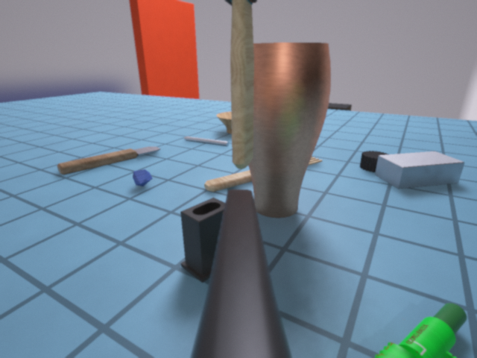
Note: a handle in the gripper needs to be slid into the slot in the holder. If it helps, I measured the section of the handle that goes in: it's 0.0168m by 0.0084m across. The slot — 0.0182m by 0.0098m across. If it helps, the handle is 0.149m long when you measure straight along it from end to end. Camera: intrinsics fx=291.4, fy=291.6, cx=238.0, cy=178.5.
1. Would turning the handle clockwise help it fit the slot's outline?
Yes.

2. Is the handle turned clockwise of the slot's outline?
No.

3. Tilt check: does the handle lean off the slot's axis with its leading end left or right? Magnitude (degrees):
0 degrees

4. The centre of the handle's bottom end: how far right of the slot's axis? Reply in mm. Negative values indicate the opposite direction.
+21

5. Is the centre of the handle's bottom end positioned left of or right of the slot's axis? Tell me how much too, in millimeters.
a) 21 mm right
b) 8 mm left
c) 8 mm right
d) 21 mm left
a

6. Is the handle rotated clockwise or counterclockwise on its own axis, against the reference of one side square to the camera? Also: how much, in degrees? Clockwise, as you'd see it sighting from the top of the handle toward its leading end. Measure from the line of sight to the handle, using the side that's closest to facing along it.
22 degrees clockwise

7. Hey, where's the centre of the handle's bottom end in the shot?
x=242, y=165

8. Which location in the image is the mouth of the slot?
x=206, y=208

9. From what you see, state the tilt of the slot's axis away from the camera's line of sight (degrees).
62

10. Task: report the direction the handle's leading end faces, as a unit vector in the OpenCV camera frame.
[0.01, 0.91, 0.41]

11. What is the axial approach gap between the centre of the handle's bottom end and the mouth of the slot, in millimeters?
24

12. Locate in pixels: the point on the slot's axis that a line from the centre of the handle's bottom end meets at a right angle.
x=204, y=169

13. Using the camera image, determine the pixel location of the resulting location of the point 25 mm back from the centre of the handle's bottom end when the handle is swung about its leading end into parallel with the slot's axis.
x=242, y=121

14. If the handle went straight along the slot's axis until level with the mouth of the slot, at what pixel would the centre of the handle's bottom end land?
x=243, y=203
